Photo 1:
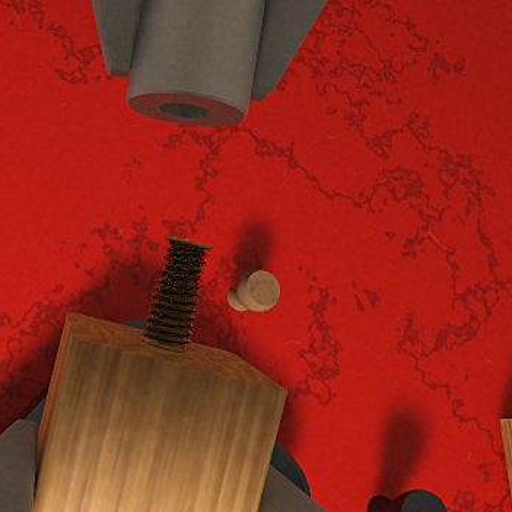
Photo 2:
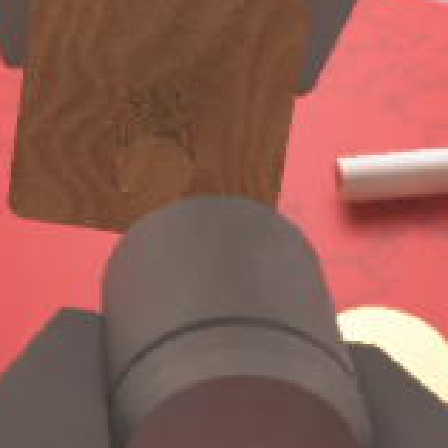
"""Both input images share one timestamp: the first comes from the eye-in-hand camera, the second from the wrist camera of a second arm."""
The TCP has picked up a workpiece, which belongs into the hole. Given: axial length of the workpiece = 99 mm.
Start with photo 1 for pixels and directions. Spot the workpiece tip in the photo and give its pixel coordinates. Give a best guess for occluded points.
[189, 240]
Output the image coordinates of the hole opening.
[185, 110]
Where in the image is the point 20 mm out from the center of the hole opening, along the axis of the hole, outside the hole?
[165, 229]
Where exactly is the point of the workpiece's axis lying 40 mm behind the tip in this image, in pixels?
[130, 480]
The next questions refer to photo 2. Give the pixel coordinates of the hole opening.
[212, 291]
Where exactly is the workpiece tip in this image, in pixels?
[153, 173]
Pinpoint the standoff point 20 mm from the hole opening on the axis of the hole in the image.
[194, 183]
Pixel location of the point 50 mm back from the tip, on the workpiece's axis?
[154, 30]
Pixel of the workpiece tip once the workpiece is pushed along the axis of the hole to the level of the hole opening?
[165, 285]
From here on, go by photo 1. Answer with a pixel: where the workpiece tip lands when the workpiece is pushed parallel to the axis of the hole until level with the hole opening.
[210, 115]
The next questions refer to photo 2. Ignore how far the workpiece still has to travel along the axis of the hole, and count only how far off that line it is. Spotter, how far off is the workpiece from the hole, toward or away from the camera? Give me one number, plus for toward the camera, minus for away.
+1 mm
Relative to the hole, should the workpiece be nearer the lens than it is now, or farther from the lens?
Farther
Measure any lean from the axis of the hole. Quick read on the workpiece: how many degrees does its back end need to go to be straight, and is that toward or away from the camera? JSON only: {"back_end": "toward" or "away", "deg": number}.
{"back_end": "toward", "deg": 5.1}
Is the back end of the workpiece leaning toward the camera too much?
No
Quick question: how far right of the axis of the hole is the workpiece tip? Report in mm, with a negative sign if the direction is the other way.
-4
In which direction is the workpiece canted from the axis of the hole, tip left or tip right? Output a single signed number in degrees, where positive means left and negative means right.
2.4
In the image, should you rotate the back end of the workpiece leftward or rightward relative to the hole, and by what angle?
Leftward, 2.4°
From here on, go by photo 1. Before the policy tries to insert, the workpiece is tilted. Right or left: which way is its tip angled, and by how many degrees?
Right, 4.3 degrees
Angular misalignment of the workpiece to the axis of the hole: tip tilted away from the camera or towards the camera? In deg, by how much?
towards, 3.6°
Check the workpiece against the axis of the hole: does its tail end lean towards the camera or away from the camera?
away
